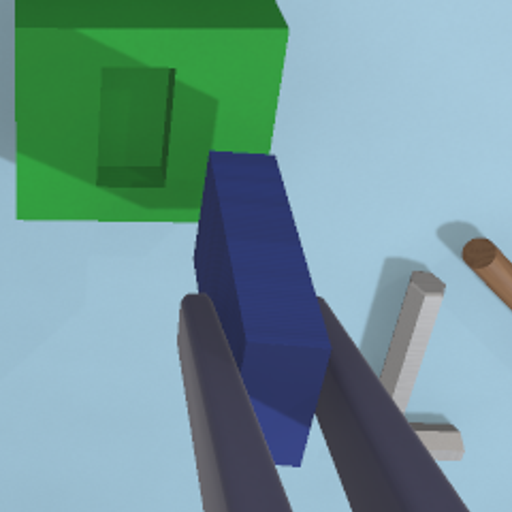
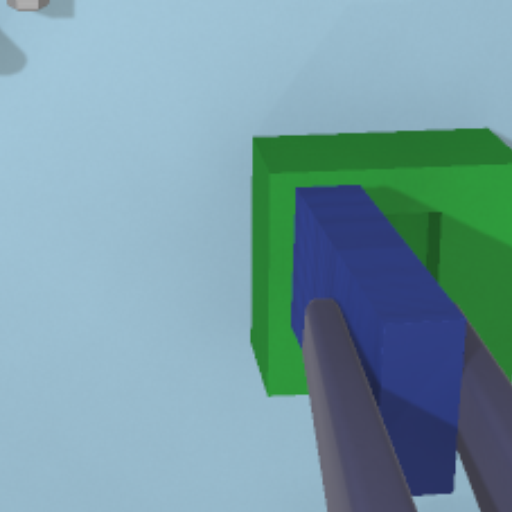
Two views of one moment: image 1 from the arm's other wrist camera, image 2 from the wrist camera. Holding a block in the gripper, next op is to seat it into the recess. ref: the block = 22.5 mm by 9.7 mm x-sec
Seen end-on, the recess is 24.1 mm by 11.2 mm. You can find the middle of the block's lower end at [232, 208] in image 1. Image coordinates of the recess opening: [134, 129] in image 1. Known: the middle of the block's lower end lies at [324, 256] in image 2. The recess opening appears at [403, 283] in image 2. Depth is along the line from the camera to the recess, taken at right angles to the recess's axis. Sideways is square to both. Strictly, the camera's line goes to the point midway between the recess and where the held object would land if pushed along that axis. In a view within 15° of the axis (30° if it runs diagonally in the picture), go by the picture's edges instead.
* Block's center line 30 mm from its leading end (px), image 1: [270, 387]
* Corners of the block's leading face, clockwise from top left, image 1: [209, 150], [275, 154], [254, 262], [193, 258]
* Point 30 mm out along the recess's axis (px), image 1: [161, 285]
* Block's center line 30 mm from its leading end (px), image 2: [409, 394]
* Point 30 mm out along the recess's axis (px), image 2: [489, 419]
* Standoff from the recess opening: 6.9 mm
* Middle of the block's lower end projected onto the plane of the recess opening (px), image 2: [312, 231]
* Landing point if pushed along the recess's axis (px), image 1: [223, 176]

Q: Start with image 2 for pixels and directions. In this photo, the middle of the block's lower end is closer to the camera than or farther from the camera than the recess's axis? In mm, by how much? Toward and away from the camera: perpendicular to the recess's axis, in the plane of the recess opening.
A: Closer, 15.5 mm

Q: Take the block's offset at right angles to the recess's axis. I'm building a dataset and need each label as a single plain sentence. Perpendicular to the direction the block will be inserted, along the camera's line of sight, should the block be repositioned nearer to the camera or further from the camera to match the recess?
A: It should be repositioned further from the camera.

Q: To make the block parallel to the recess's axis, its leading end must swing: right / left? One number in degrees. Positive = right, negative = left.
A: 3

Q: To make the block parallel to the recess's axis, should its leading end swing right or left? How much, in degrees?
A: Right, 3°

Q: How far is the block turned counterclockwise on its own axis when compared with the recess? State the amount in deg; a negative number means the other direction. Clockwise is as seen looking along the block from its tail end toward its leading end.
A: -1

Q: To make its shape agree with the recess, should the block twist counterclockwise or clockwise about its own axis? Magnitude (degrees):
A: Counterclockwise, 1°
